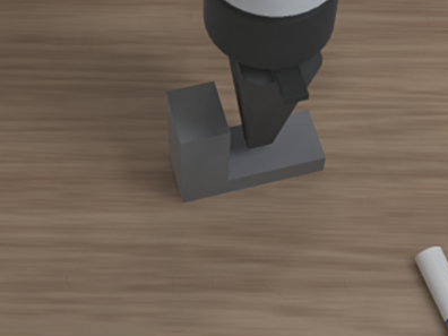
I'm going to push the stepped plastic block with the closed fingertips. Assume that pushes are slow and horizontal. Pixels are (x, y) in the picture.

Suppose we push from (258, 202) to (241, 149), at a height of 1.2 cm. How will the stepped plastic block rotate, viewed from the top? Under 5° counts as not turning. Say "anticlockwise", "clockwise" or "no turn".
anticlockwise
